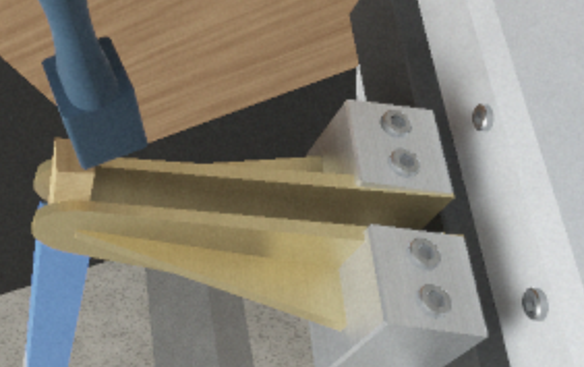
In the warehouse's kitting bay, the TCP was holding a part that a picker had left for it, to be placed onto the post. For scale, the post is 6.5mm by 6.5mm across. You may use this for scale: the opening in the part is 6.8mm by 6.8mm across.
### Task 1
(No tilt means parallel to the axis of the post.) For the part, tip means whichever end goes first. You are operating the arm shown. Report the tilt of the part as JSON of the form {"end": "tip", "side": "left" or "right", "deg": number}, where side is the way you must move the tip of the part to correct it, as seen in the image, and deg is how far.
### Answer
{"end": "tip", "side": "left", "deg": 14}

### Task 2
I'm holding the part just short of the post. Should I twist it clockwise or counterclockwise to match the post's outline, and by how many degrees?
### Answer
Clockwise, 17 degrees.

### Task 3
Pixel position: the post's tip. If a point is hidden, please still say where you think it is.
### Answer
(74, 155)

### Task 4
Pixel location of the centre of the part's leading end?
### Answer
(103, 130)

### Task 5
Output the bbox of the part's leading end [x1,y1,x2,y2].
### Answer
[60, 89, 149, 171]

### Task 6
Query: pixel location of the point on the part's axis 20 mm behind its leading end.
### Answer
(83, 66)

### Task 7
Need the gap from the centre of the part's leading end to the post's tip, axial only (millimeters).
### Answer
9.7

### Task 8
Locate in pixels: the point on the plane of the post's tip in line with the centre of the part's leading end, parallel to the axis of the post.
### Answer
(98, 157)

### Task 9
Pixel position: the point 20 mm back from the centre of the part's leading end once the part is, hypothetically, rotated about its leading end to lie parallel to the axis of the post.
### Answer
(115, 65)
